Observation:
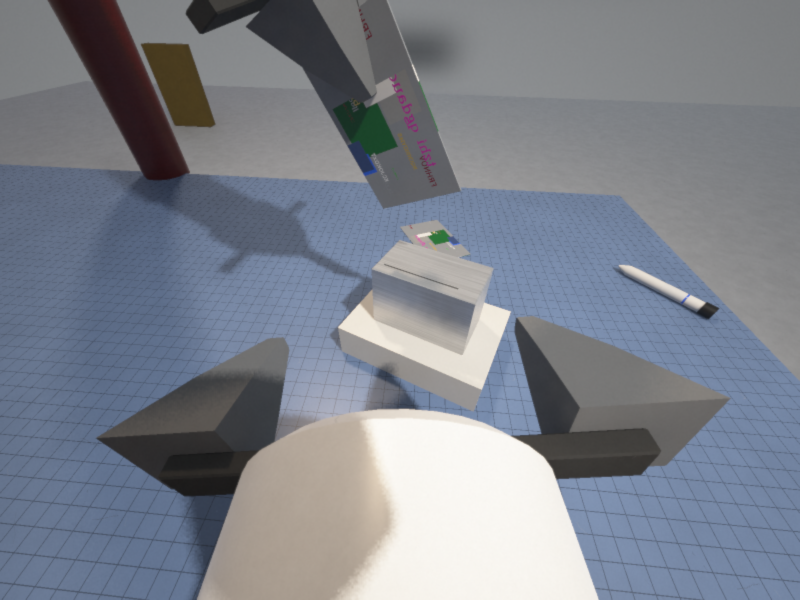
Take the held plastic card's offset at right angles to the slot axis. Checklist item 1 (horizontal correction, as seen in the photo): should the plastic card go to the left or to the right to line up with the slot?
Right
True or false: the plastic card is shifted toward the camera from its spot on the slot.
False
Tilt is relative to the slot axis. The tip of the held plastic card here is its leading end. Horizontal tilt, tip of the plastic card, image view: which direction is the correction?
Left
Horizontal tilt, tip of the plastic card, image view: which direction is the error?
Right
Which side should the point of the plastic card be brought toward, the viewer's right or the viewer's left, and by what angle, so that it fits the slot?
The viewer's left, 28°
